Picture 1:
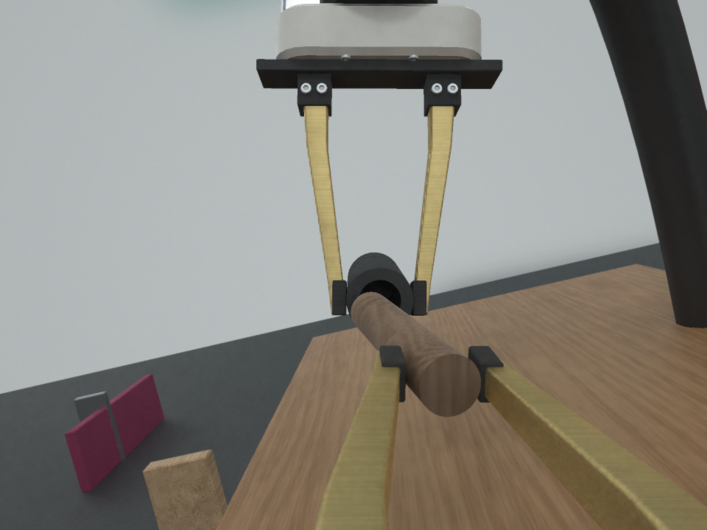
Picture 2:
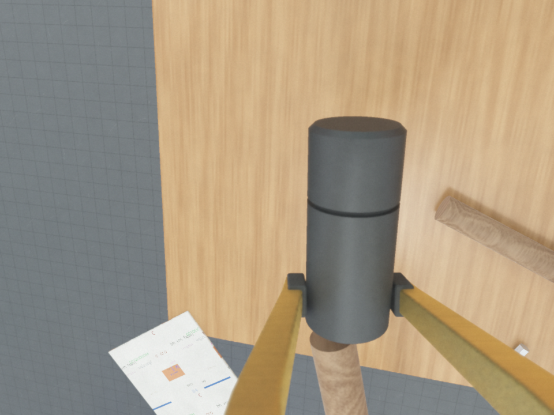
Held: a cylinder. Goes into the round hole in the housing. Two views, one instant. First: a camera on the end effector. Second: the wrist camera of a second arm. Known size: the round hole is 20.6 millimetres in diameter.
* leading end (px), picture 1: [370, 311]
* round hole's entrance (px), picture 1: [380, 300]
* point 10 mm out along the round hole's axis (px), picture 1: [381, 304]
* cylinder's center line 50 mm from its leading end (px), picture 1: [399, 338]
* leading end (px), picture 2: [331, 336]
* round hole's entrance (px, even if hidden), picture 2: [346, 318]
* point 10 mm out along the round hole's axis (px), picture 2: [345, 339]
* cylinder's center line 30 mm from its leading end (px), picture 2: [342, 392]
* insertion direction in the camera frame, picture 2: [-0.01, -0.93, -0.35]
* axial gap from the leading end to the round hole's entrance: 11.1 mm
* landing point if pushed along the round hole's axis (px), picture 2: [332, 313]
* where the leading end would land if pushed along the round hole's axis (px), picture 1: [369, 307]
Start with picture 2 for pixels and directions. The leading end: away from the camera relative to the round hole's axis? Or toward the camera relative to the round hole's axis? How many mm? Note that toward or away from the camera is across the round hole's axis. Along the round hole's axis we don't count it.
away, 2.4 mm
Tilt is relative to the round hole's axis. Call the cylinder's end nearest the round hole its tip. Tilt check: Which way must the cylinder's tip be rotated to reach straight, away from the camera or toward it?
The tip must be rotated 2° away from the camera.
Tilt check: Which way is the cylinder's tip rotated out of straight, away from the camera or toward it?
The tip is rotated 2° toward the camera.
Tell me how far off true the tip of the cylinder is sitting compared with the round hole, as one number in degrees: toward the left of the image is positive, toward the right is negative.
11°
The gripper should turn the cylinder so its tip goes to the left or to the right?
So the tip goes to the right.
